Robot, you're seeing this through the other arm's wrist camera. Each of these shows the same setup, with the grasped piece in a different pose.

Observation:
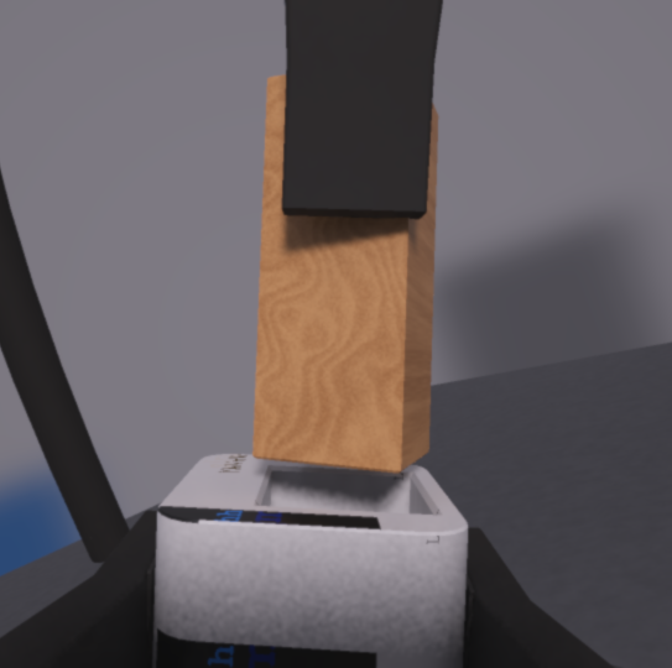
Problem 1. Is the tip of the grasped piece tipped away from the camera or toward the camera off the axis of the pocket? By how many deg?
3° toward
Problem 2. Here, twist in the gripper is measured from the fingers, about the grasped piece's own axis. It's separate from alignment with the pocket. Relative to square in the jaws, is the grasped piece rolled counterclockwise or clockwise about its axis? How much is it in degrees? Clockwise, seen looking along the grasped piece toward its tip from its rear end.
19° clockwise
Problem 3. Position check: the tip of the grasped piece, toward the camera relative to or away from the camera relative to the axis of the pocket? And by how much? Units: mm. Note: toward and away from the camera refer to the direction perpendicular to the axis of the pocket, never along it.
3 mm away
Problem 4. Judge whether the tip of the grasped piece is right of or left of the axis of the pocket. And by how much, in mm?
0 mm
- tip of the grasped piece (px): (345, 456)
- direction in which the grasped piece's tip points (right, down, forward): [-0.04, 1.00, -0.04]

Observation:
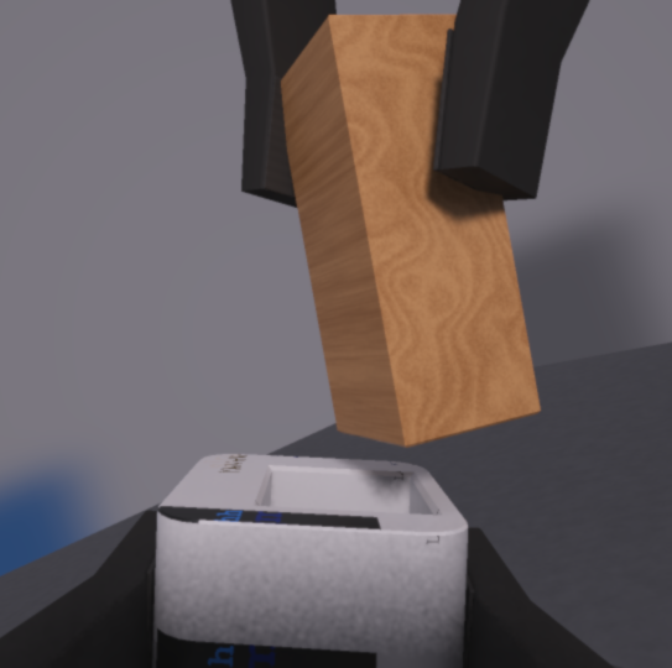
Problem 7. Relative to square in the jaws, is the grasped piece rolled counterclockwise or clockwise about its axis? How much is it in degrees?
27° clockwise
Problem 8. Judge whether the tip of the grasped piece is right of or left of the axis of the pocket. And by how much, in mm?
16 mm right
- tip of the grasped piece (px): (432, 423)
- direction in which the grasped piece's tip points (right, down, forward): [0.18, 0.98, 0.00]

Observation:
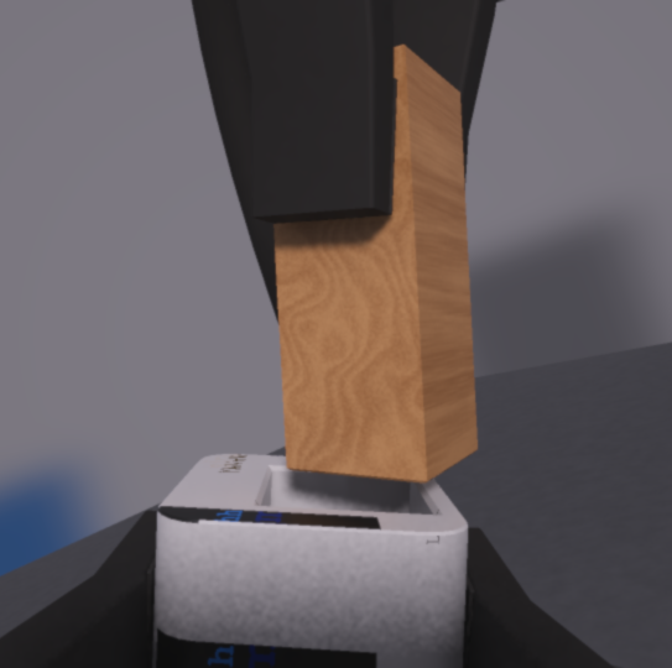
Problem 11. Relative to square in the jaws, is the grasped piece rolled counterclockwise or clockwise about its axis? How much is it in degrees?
0°
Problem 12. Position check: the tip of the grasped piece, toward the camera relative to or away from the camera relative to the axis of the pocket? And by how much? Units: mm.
2 mm away
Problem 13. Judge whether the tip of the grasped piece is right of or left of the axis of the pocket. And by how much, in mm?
8 mm right
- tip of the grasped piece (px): (385, 460)
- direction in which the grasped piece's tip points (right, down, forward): [0.05, 1.00, 0.01]

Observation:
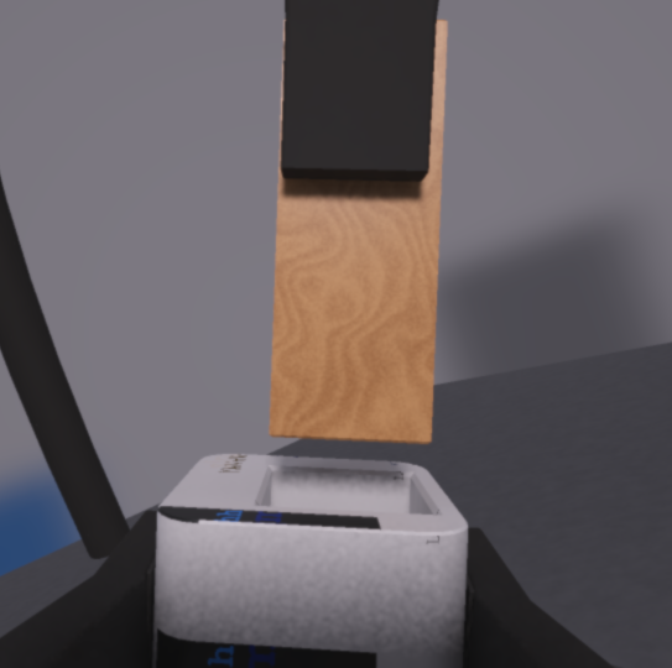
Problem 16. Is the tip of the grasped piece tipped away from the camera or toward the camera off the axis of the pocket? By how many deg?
0°
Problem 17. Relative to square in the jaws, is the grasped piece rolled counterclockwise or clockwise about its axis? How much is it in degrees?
0°
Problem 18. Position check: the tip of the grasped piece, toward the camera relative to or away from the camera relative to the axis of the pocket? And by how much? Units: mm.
0 mm
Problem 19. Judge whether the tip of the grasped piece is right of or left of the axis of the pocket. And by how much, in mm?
0 mm
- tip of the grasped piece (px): (345, 428)
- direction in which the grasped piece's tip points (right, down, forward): [-0.04, 1.00, 0.01]

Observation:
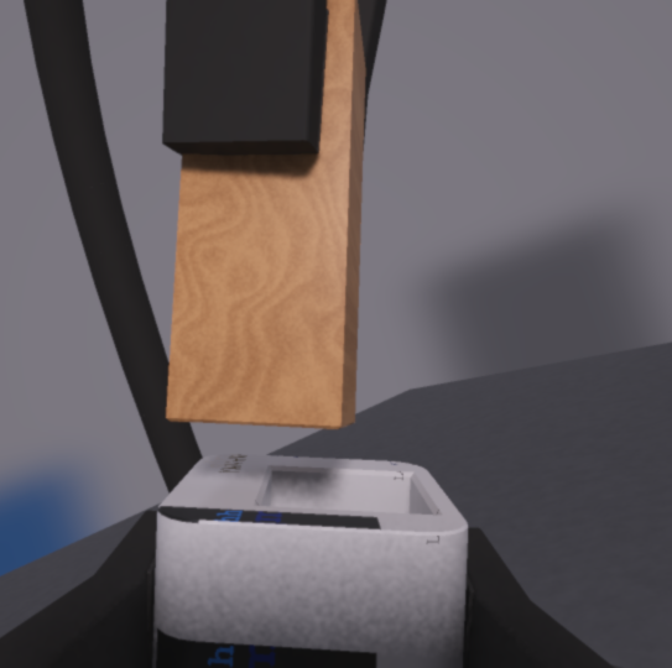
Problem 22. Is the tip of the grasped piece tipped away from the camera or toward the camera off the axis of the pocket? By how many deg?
7° toward
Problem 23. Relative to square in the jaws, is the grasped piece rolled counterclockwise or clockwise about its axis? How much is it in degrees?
5° counterclockwise
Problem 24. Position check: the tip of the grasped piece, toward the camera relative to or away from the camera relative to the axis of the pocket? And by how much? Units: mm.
12 mm toward
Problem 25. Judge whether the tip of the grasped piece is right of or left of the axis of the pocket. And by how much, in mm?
14 mm left
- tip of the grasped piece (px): (269, 422)
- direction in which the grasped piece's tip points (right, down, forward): [-0.04, 0.99, -0.10]

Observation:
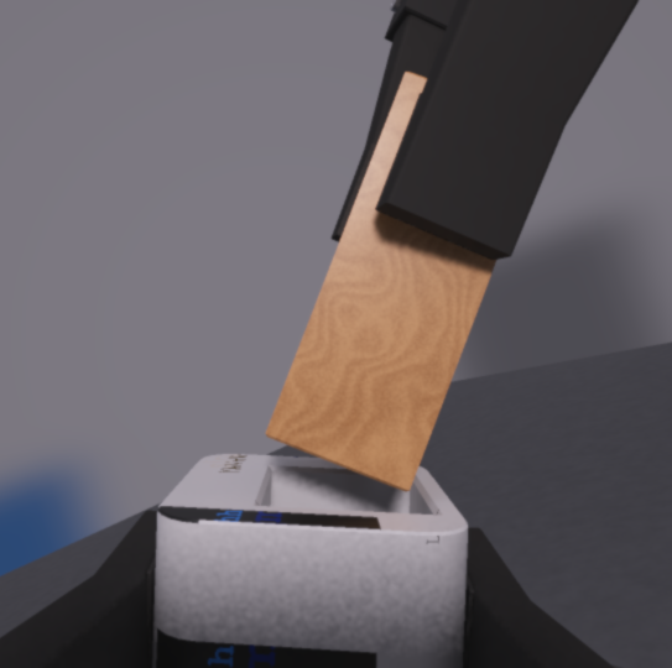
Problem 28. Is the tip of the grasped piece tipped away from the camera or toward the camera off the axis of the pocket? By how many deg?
4° toward
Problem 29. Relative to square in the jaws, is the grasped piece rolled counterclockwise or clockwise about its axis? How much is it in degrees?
10° clockwise
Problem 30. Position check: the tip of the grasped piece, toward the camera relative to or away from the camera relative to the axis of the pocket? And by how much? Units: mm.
5 mm away
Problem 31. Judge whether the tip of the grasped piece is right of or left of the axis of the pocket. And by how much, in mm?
2 mm left
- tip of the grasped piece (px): (333, 453)
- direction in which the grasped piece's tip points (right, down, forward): [-0.36, 0.93, -0.03]

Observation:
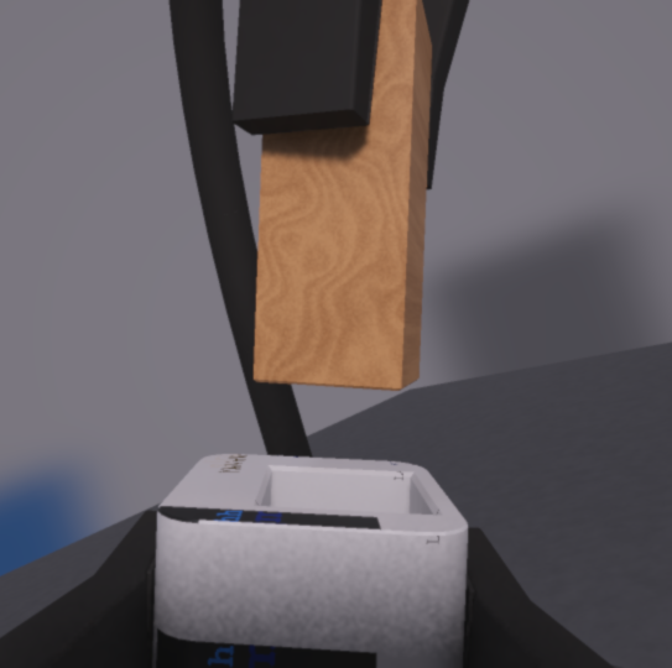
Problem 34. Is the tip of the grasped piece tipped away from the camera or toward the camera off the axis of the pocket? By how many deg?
0°
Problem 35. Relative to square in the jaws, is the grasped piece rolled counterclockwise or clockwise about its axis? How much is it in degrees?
10° counterclockwise
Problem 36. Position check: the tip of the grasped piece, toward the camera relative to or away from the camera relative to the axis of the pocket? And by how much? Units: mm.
6 mm away
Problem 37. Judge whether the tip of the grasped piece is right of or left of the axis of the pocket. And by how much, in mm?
1 mm left
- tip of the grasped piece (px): (341, 381)
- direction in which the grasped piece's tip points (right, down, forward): [-0.04, 1.00, 0.01]

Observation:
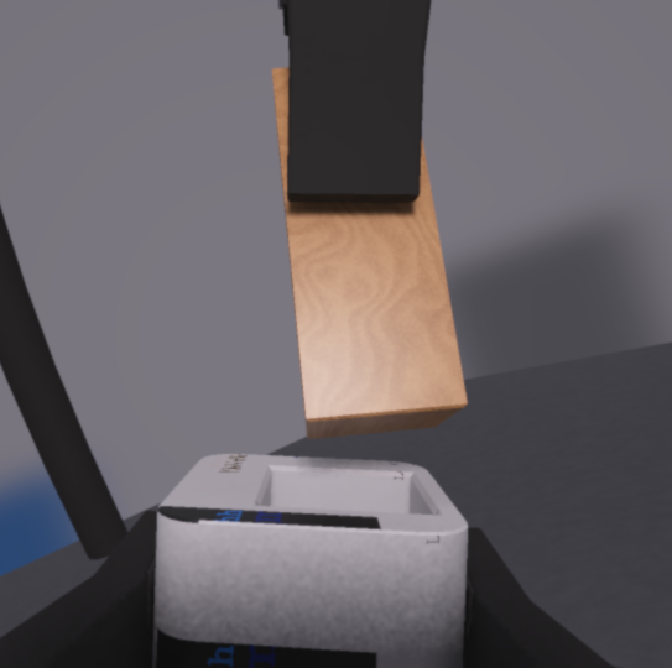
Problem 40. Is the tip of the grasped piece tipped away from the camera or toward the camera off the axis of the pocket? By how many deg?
16° toward
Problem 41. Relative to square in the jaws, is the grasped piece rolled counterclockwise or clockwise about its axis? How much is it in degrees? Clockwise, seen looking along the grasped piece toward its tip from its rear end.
1° counterclockwise
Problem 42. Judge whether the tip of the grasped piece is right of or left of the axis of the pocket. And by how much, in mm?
6 mm right
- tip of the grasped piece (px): (378, 425)
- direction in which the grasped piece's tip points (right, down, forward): [0.09, 0.96, -0.27]
